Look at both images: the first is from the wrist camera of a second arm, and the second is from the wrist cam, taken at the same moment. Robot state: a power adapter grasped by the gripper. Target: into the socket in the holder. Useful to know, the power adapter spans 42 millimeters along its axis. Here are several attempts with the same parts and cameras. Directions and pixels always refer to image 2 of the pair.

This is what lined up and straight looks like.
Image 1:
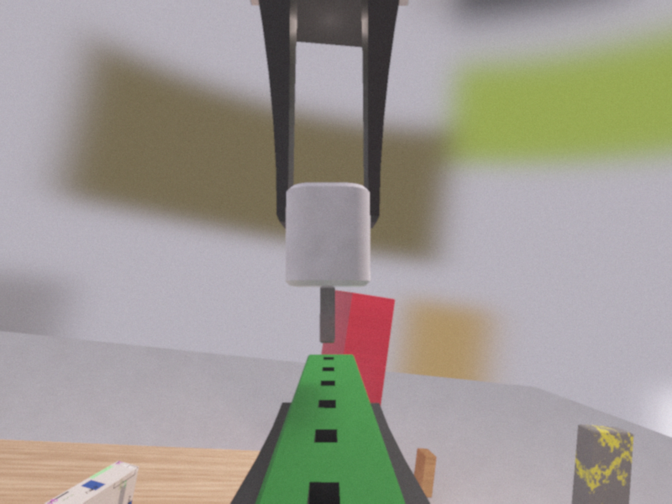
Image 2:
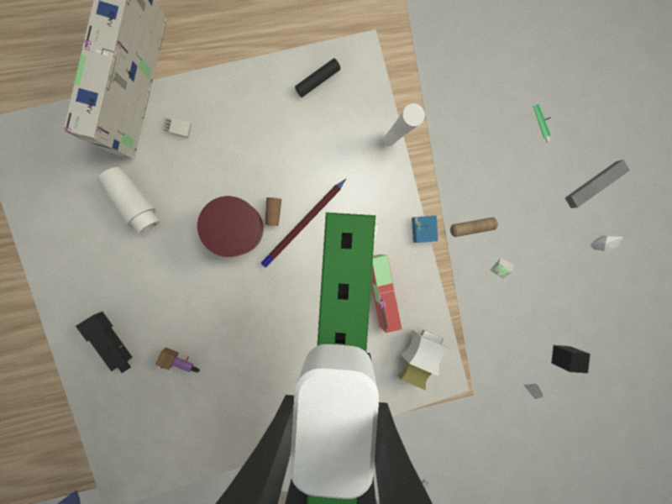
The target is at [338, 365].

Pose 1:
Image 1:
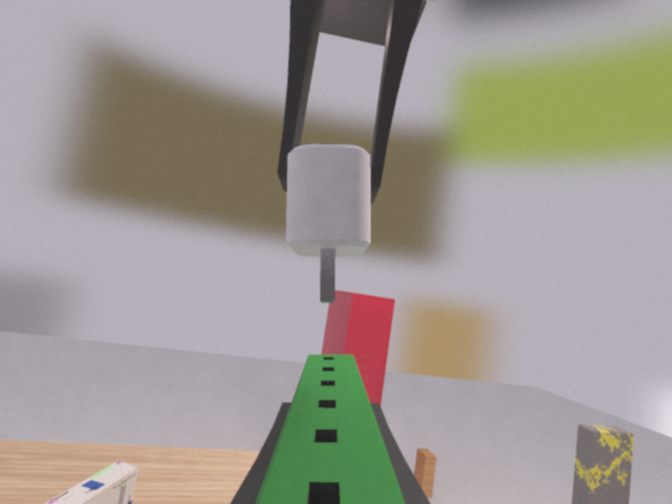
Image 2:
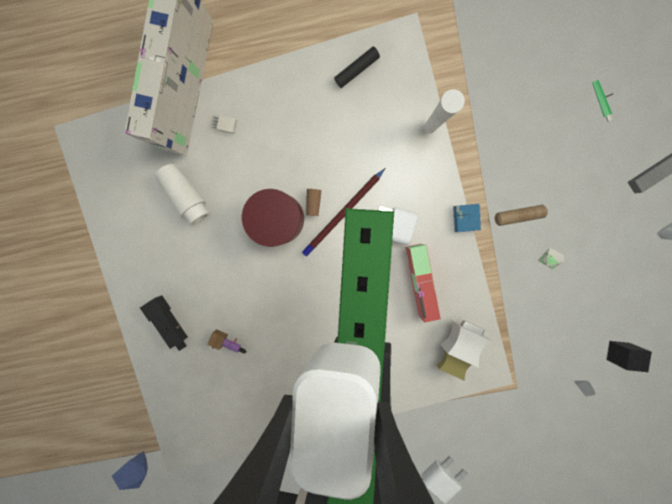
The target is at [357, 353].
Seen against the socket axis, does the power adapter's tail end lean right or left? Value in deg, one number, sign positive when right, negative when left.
0

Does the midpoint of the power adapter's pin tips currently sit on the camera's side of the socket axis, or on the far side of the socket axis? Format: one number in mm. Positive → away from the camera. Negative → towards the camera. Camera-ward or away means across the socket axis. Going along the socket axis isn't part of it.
0.1
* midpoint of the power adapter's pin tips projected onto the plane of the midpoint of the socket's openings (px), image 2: [357, 353]

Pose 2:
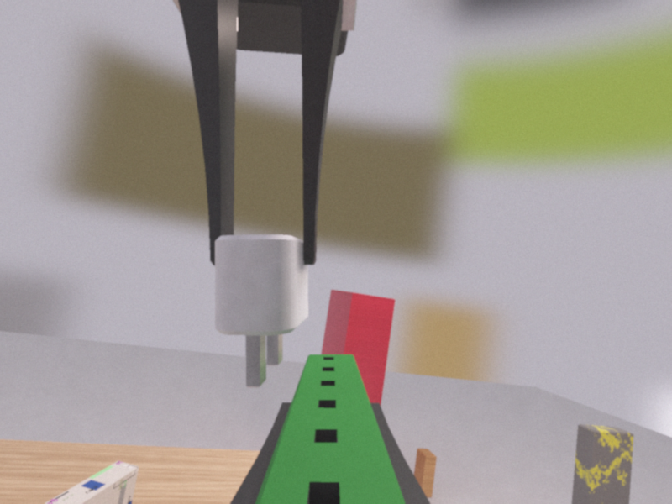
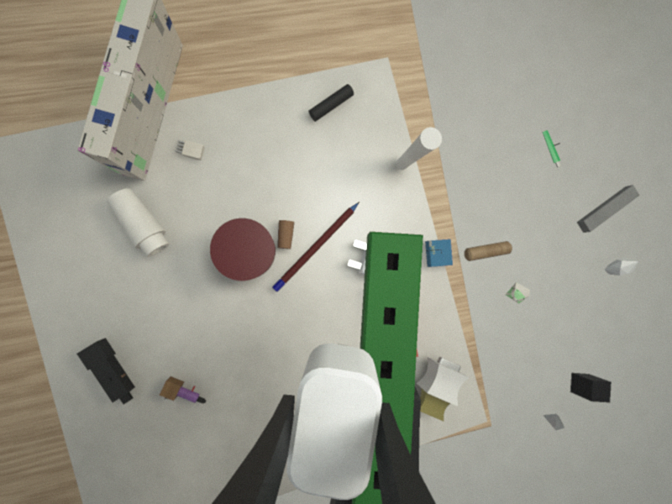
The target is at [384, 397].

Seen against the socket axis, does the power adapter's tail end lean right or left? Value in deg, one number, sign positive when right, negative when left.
-2

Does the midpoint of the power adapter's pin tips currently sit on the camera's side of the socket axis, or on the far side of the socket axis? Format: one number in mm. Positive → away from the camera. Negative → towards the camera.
-11.3
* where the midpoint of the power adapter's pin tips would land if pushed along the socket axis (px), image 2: [337, 376]
